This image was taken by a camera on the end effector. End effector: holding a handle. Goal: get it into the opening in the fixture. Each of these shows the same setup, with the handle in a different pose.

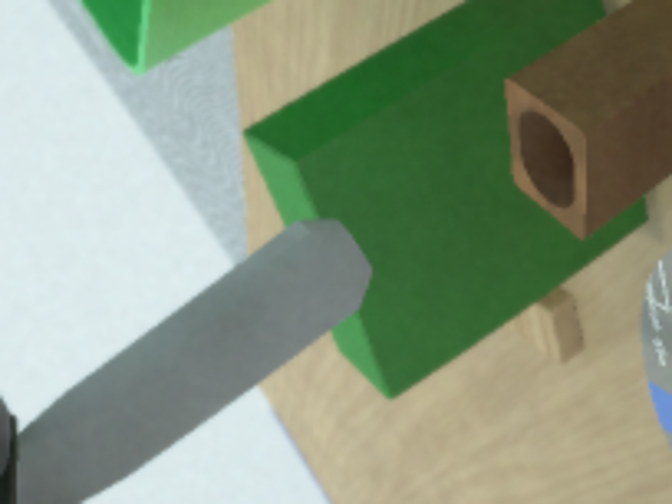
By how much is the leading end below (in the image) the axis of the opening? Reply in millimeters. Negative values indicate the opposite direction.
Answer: -4
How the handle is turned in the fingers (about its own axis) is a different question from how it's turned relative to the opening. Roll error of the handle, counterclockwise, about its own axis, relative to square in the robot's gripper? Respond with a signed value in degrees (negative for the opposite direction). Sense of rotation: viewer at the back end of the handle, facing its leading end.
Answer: -8
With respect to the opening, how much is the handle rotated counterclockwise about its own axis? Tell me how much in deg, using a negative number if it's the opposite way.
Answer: 26
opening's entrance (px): (546, 160)

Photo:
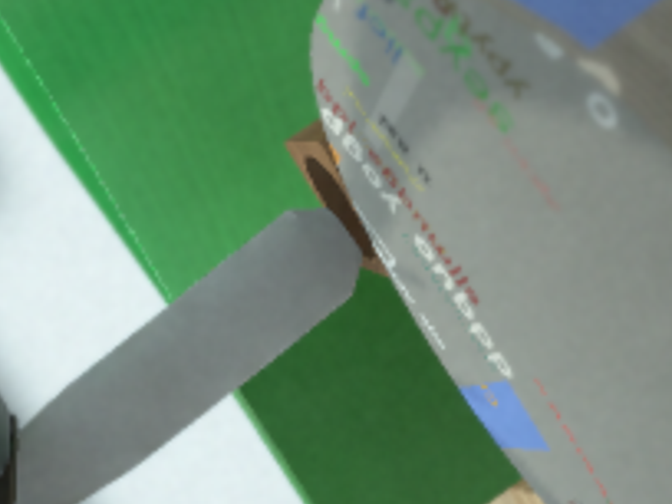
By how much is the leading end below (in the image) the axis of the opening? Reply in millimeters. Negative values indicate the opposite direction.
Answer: 3
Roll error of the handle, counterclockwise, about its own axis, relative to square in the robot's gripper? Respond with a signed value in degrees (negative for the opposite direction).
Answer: 2
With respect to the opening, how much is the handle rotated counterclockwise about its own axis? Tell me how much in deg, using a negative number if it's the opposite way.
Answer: 2
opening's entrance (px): (339, 208)

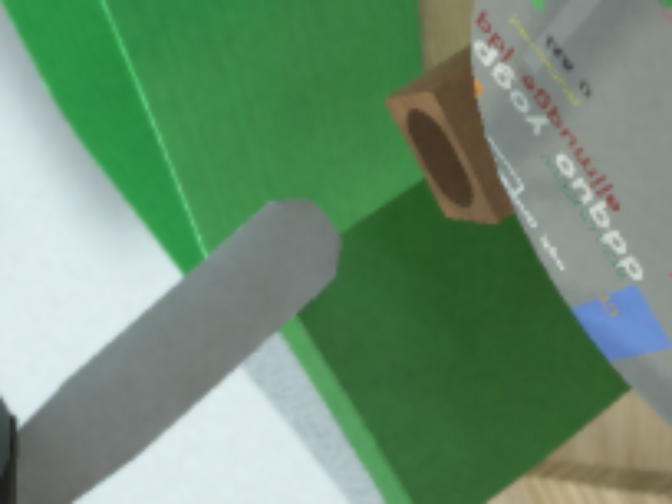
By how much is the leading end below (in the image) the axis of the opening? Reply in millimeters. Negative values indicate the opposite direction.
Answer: -2
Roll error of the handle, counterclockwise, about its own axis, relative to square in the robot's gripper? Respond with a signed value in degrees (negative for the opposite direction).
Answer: 0
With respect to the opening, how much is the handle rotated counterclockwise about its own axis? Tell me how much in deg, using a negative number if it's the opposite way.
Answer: -1
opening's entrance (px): (439, 158)

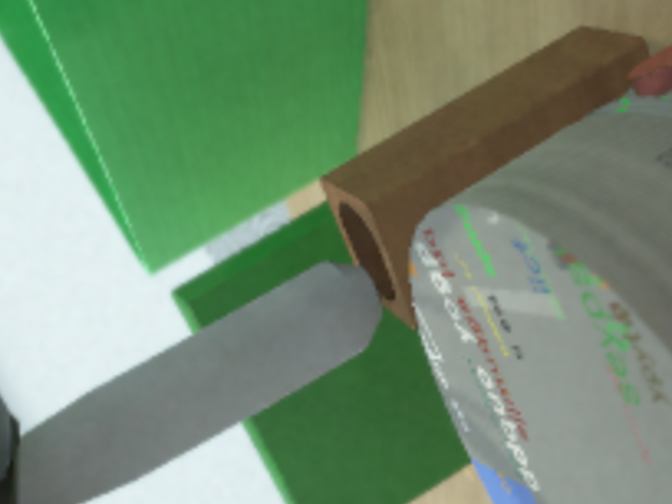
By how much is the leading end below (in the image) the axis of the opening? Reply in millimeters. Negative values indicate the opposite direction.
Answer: 5
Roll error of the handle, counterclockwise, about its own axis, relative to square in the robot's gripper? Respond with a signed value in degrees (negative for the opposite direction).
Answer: -14
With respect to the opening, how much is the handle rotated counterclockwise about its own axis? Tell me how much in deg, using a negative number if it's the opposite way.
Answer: -1
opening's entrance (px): (366, 252)

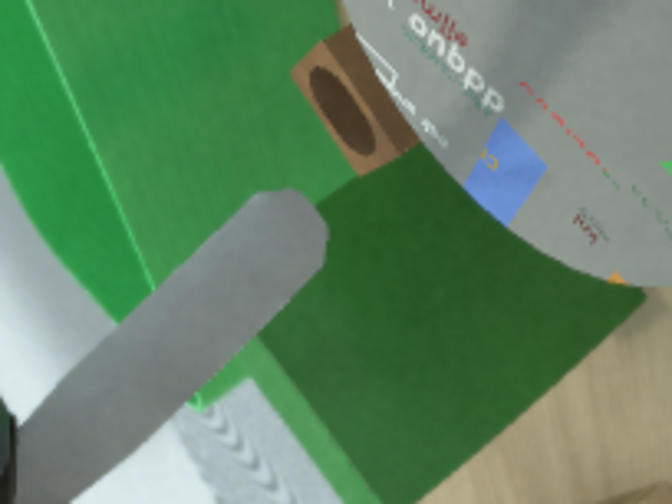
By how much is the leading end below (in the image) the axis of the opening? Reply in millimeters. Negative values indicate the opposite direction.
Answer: 9
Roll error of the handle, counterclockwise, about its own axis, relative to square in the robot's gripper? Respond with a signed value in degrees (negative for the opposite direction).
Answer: -1
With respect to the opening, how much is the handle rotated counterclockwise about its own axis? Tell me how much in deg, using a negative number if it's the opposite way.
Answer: -12
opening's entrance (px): (342, 111)

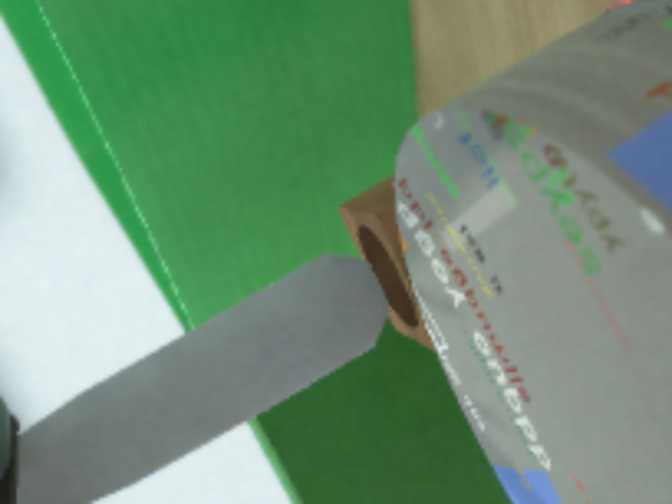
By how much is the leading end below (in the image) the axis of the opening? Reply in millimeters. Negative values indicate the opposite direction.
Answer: 0
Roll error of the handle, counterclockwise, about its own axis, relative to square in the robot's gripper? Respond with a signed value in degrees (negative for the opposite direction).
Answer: 0
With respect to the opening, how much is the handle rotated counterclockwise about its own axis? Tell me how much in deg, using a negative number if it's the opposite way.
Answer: 0
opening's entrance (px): (387, 277)
